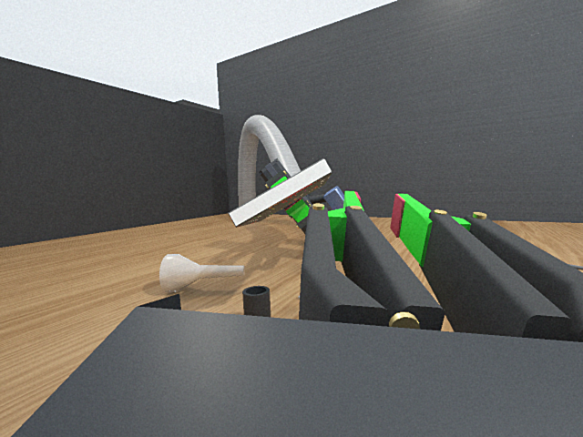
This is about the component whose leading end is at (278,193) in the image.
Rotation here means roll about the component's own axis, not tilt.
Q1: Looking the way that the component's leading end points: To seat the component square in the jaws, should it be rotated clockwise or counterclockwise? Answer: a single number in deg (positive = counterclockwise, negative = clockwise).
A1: -8
